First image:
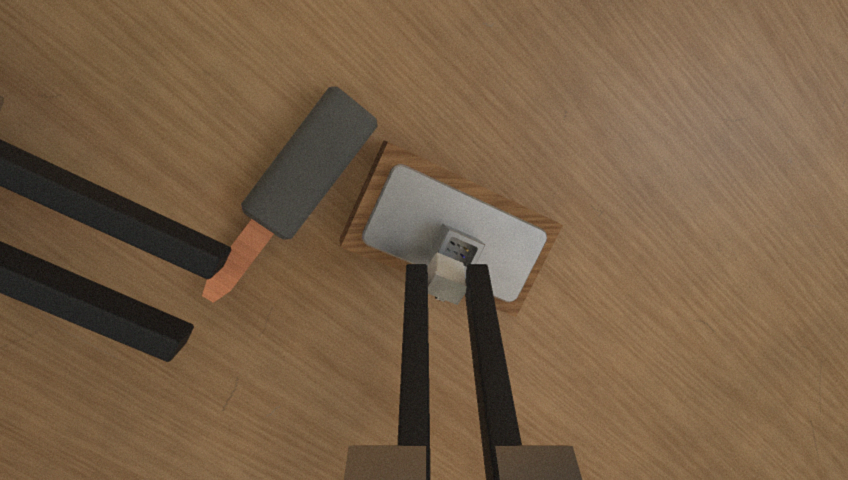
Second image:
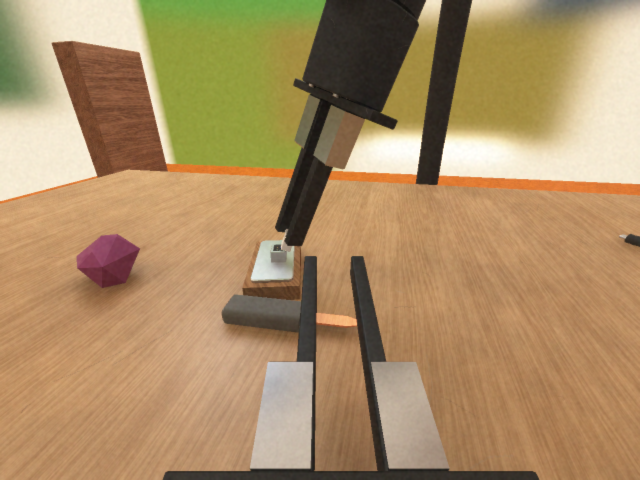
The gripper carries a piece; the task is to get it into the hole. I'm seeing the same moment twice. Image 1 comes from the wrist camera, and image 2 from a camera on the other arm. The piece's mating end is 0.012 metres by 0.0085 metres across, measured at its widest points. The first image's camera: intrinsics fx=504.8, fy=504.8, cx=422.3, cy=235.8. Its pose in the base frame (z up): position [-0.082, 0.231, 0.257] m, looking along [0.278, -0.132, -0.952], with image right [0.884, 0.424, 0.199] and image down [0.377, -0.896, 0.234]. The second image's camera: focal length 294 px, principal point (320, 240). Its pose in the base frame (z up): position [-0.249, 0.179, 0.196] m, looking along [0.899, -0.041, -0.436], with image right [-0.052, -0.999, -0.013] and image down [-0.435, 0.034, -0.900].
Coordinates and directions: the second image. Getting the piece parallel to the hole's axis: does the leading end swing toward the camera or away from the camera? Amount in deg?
toward, 4.4°

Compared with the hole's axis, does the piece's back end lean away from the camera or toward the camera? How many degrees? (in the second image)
toward, 4.4°

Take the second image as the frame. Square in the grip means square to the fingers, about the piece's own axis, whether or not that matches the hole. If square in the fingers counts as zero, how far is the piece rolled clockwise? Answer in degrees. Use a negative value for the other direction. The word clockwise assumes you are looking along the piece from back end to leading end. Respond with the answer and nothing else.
26.0

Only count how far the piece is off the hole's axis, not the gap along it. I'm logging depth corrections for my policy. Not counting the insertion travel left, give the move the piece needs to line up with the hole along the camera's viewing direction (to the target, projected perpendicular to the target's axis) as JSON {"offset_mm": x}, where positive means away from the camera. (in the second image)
{"offset_mm": 4.5}

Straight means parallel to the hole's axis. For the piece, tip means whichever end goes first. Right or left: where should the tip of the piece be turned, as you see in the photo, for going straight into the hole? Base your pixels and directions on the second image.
right

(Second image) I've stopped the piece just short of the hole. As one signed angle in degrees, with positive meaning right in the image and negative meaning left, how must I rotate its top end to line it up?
-20.8°

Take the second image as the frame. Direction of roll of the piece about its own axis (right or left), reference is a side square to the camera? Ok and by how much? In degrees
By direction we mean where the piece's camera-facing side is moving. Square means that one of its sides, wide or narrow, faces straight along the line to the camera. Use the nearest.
Unclear from this view: somewhere between 1.0° right and 36.0° right. A closer look or another angle would help.
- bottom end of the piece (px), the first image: (445, 265)
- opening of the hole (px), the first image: (460, 252)
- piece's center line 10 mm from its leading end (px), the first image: (446, 281)
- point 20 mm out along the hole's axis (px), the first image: (475, 267)
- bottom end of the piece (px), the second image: (285, 247)
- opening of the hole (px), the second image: (278, 247)
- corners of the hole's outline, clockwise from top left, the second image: (274, 244), (283, 244), (282, 250), (272, 251)
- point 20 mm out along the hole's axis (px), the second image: (276, 227)
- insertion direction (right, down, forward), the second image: [0.01, 0.90, 0.44]
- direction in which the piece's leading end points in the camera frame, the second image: [-0.35, 0.83, 0.42]
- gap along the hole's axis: 1.8 mm
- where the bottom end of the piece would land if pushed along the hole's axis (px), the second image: (285, 249)
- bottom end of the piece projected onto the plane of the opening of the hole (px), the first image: (444, 264)

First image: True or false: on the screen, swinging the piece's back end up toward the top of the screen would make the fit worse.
False

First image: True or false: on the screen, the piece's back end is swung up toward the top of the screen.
False
